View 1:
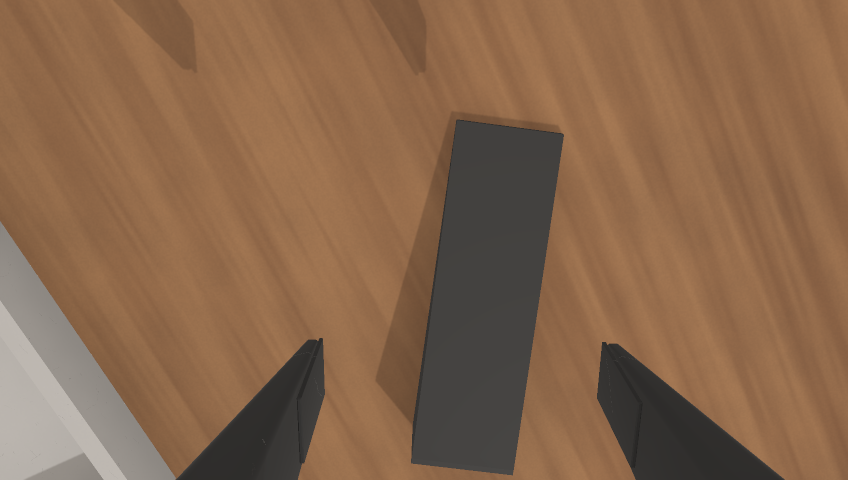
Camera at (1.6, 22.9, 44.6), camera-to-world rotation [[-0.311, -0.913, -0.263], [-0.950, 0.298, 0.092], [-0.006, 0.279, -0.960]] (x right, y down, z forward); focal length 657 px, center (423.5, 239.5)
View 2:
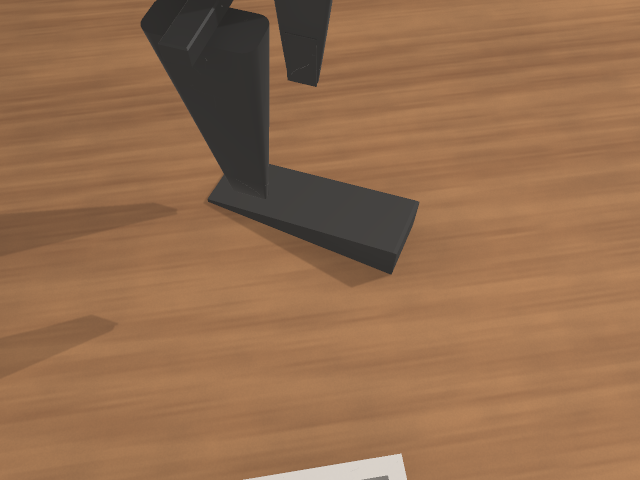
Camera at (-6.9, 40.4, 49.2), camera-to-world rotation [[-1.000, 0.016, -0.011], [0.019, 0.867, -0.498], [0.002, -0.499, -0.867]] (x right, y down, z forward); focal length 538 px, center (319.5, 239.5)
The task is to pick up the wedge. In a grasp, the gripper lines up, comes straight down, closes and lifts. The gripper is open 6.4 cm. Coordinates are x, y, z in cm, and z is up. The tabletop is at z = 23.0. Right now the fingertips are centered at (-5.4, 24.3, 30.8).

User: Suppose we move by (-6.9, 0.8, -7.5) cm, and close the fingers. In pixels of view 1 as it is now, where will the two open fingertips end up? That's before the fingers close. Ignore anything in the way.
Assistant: (399, 439) and (572, 441)

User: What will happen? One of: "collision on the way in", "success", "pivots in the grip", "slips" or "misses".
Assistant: success

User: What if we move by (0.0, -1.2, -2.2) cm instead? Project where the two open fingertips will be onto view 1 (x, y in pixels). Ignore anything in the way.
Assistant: (381, 314) and (624, 317)

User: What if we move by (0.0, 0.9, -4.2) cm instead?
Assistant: (317, 309) and (533, 311)
